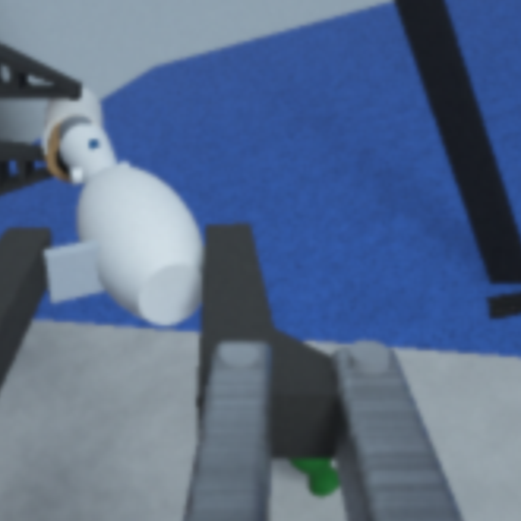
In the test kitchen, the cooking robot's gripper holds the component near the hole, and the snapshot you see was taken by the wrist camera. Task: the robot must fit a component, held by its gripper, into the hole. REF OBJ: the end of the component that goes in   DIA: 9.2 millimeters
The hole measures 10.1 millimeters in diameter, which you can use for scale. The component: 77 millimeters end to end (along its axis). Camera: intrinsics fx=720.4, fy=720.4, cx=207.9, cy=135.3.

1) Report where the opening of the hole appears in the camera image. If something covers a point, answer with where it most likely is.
(73, 158)
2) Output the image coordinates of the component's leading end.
(75, 131)
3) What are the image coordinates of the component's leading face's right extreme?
(92, 130)
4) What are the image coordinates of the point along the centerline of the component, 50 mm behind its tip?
(127, 219)
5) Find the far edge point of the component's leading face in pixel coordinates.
(75, 147)
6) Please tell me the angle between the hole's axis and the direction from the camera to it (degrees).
23.1°
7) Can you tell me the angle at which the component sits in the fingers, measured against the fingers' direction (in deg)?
22.7°
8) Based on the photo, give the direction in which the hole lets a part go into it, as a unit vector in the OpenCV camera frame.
[-0.17, -0.36, 0.92]
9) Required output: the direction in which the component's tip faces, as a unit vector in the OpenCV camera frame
[-0.36, -0.35, 0.86]
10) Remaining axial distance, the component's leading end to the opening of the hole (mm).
7.9 mm
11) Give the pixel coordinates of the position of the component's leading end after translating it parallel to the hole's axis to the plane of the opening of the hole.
(75, 120)
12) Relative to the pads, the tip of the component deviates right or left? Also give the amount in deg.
Left, 22.2°
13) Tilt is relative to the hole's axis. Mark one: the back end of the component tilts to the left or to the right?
right
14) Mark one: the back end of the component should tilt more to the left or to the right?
left
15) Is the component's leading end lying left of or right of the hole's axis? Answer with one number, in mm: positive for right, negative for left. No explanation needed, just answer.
+0.4
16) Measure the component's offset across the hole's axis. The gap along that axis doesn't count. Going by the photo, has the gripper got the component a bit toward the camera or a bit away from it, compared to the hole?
A bit toward the camera, 11.0 mm.
